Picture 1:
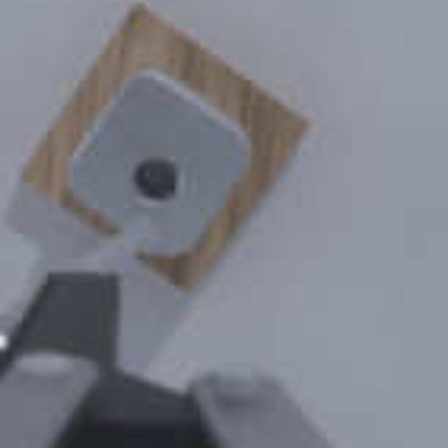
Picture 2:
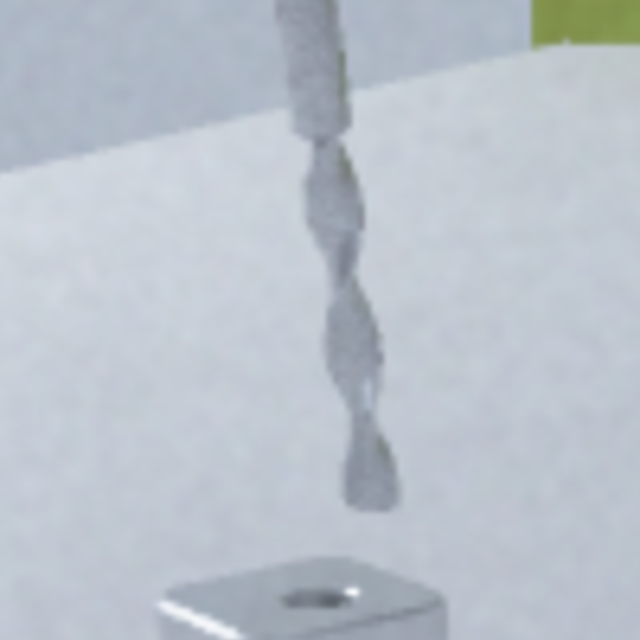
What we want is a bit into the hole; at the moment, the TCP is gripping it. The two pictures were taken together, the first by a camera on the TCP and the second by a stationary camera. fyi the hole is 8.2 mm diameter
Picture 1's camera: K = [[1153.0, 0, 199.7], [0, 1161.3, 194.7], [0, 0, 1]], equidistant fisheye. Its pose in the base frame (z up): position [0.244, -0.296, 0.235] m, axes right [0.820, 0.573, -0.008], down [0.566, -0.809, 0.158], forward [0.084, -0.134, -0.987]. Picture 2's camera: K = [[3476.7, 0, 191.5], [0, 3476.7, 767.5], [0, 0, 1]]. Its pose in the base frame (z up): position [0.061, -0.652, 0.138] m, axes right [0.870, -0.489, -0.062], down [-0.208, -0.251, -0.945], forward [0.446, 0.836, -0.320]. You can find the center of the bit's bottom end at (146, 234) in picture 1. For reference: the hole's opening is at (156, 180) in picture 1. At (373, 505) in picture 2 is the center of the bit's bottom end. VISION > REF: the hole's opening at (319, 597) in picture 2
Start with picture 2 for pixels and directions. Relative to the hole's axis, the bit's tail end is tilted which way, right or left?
left
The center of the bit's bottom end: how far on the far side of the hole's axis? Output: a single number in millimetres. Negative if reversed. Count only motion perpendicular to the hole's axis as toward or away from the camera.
-4.2
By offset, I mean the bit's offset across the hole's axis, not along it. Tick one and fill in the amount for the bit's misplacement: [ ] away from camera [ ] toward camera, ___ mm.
Toward camera, 4.2 mm
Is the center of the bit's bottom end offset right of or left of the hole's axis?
right
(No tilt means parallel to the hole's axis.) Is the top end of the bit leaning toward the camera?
Yes
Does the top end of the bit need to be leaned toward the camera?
No
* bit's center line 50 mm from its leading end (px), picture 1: (60, 302)
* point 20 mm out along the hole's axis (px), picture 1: (150, 198)
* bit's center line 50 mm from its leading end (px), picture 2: (314, 68)
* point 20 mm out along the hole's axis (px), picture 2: (310, 424)
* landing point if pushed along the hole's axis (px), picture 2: (377, 605)
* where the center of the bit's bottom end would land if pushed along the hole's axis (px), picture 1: (150, 222)
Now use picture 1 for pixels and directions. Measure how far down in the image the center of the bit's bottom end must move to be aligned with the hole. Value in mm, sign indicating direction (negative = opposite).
-7.6
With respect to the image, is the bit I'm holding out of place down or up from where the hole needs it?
down
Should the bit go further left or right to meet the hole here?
right
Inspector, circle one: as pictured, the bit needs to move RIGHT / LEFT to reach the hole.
Right
